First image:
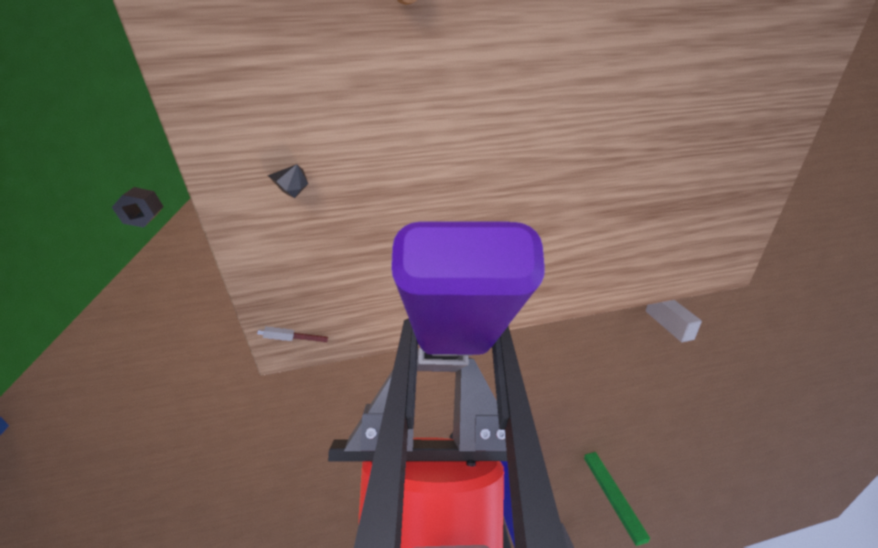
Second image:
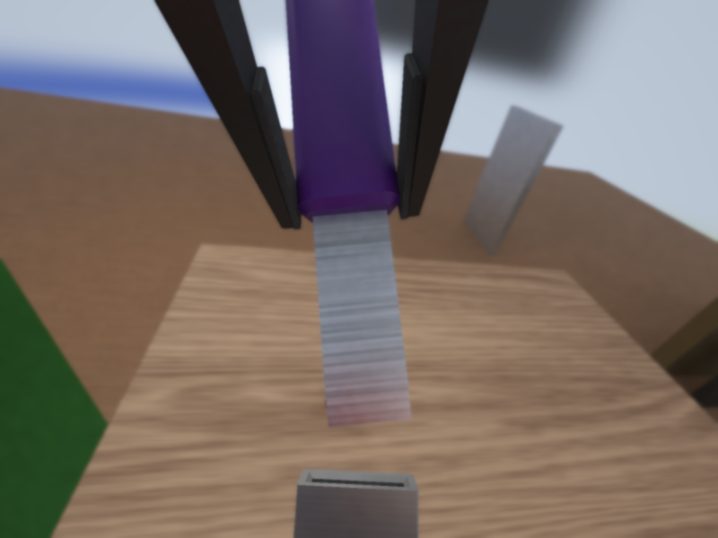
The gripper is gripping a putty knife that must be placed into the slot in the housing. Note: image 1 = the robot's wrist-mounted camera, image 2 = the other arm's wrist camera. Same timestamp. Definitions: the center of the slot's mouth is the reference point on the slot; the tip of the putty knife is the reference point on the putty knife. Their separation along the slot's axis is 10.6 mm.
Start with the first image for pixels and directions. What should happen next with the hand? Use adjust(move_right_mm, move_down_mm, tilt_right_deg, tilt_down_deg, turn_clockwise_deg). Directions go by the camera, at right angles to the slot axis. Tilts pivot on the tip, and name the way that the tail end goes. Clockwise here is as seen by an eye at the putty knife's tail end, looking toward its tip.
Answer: adjust(-2.0, -0.8, 8, 0, 0)
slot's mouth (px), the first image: [443, 356]
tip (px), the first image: [452, 354]
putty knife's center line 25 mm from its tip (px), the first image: [453, 345]
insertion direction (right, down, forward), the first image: [-0.13, 0.33, 0.93]
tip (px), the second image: [370, 422]
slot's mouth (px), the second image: [357, 479]
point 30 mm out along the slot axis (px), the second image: [363, 324]
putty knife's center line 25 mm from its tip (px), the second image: [358, 299]
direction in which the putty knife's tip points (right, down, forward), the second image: [0.10, 0.97, -0.20]
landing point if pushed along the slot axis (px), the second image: [368, 481]
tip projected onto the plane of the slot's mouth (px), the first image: [448, 357]
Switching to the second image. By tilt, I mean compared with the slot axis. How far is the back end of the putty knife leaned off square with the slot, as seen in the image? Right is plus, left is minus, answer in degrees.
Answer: -8°
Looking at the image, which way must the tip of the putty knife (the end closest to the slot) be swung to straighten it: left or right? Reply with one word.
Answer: left
